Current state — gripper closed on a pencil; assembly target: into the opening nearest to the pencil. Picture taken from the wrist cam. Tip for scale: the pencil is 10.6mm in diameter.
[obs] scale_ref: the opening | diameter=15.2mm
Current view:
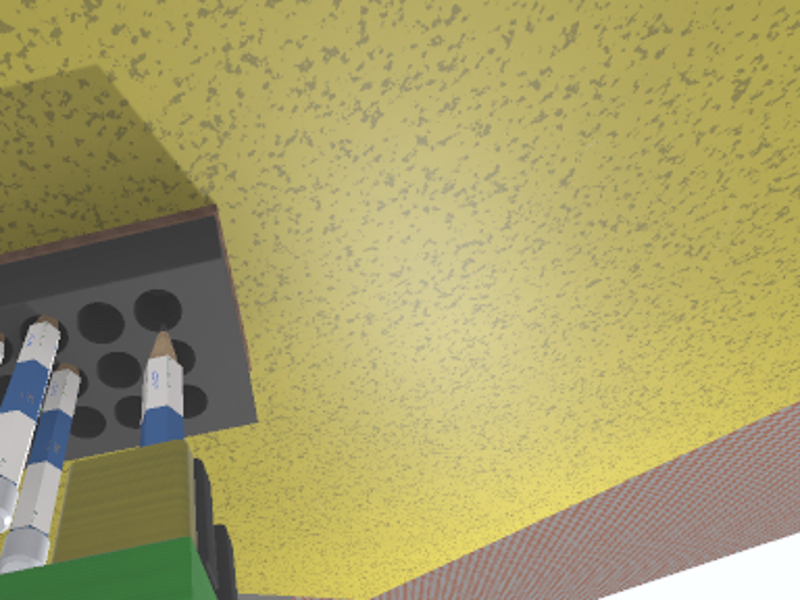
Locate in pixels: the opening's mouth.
(157, 311)
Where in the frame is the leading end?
(163, 325)
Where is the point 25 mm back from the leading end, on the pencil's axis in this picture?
(162, 373)
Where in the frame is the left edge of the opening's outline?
(133, 309)
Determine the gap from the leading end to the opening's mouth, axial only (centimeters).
0.90
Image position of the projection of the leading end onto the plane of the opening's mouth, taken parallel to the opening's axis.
(163, 310)
